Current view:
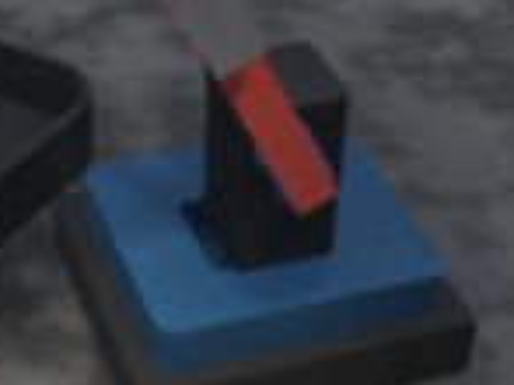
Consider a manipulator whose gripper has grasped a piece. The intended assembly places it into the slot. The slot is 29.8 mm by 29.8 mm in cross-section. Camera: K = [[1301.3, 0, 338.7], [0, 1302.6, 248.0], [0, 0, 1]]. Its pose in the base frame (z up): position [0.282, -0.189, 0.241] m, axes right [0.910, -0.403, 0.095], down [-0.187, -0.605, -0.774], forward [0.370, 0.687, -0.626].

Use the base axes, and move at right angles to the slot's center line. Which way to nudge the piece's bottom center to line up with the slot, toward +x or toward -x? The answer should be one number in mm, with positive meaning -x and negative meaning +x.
3.5

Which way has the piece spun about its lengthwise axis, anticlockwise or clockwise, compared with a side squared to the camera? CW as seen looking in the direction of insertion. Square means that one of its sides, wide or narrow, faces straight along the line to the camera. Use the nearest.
Anticlockwise

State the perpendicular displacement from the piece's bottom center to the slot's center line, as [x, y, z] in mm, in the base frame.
[-3.5, 3.7, 0.0]

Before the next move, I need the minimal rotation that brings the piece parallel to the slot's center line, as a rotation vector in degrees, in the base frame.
[0, 0, 0]

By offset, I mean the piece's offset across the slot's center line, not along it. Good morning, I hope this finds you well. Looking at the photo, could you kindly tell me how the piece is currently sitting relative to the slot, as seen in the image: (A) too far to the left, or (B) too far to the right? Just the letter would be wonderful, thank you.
B

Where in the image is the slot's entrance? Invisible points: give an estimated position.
(249, 226)

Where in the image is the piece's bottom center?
(267, 232)

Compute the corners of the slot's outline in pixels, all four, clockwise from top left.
(176, 203), (281, 184), (324, 250), (214, 273)

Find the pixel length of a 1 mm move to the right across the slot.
3.8

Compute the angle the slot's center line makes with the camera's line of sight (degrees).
51.8

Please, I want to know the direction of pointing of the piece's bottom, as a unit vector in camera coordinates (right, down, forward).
[-0.09, 0.77, 0.63]

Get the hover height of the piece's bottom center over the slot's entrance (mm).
0.2

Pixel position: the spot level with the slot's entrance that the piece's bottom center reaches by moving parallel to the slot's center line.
(267, 232)

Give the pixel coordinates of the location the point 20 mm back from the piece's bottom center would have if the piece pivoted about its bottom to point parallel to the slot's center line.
(272, 169)
